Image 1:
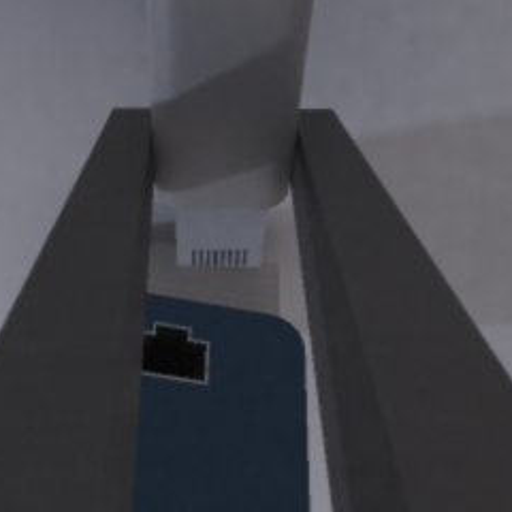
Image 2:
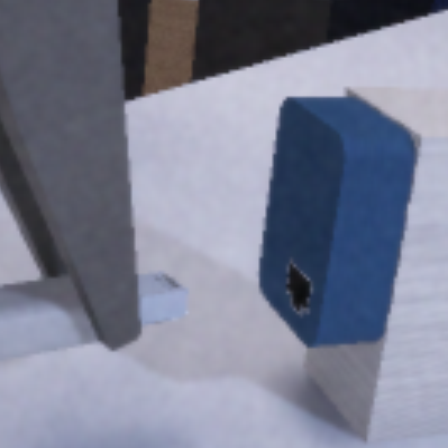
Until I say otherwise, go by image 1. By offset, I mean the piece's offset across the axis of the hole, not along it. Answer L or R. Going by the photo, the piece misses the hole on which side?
R
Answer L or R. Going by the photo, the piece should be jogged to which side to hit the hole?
L
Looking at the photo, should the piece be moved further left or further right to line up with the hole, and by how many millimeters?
Further left, 0.7 mm
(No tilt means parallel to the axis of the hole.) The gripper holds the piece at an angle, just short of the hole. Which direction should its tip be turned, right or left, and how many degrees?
Left, 11.9 degrees
